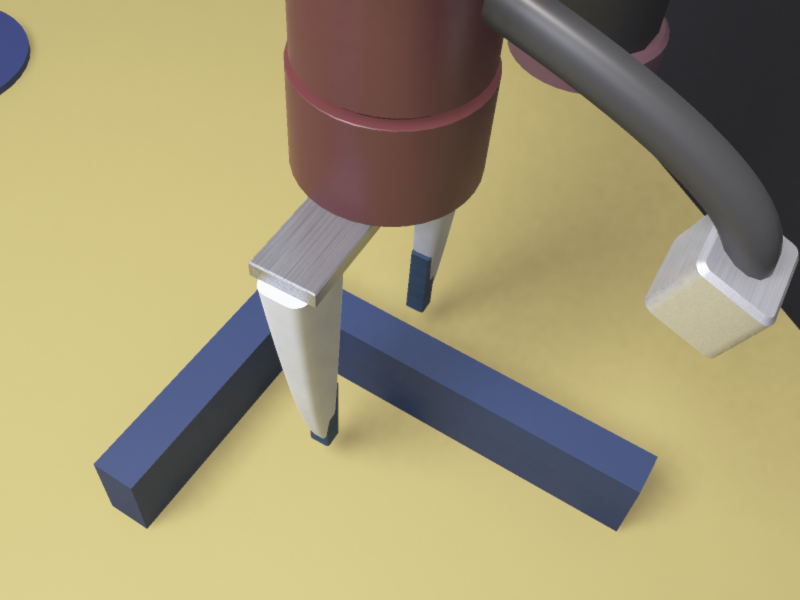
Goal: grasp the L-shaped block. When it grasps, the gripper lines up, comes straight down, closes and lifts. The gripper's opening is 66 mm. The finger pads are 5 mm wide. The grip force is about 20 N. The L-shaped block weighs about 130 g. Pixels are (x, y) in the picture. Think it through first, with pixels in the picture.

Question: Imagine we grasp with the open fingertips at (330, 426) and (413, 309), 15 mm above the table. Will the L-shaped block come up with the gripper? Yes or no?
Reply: Way in: clear.
The fingers overlap it by 19 mm from their tips.
Width at the pads: 16 mm
Once gripped, the pads press on it head-on.
Weight: about 130 g
Center of mass: (359, 394), 21 mm horizontally from the middle of where it's gripped
The pads can hold that.
Answer: Yes
